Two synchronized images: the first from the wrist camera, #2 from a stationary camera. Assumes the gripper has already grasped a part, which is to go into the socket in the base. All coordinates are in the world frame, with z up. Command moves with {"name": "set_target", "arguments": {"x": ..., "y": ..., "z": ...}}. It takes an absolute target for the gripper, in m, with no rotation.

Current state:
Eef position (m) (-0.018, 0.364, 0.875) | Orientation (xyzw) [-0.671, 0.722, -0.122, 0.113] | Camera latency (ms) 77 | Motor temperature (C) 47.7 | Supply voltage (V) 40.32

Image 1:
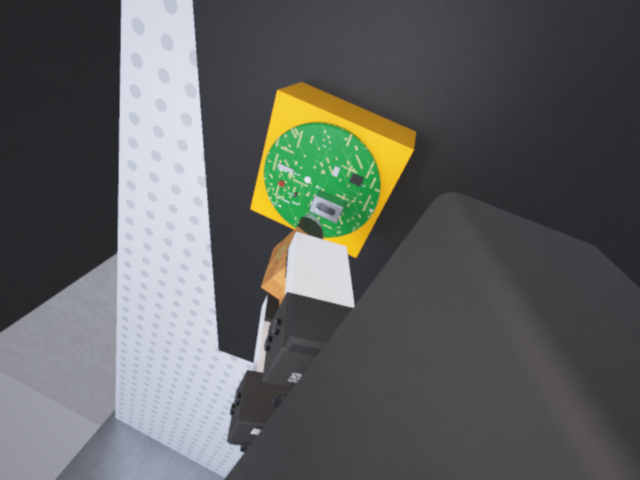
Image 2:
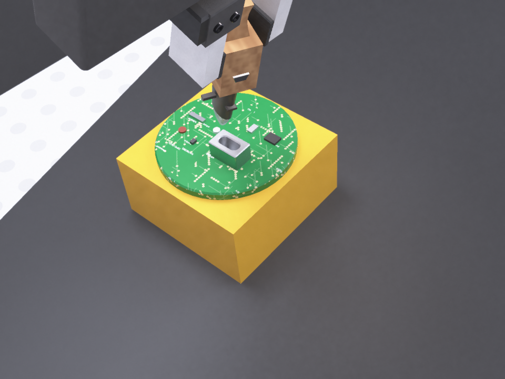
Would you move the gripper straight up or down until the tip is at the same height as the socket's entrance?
{"name": "set_target", "arguments": {"x": -0.018, "y": 0.364, "z": 0.861}}
